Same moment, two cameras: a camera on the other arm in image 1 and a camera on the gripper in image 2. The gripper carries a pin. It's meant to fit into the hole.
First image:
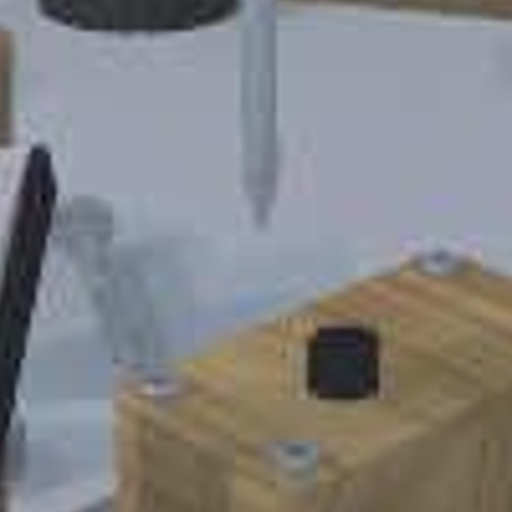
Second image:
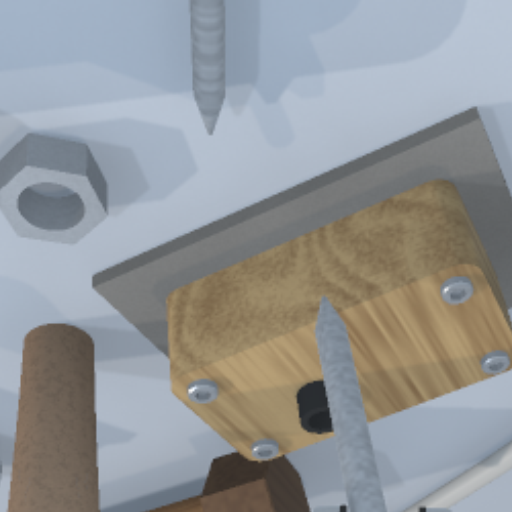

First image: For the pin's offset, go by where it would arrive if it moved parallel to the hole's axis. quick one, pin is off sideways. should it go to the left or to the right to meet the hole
to the right

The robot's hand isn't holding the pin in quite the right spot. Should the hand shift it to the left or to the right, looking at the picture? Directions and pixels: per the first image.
It should shift it to the right.

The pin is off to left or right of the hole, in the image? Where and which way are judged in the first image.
Left

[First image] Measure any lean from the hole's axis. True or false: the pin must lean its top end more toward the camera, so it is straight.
True

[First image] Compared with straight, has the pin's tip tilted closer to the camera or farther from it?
Closer to the camera.

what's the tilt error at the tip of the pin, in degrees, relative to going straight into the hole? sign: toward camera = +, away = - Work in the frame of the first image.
+5°

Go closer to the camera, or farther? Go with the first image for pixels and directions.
Closer.

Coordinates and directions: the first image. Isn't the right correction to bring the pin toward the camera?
Yes

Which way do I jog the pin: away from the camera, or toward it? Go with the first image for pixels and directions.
toward
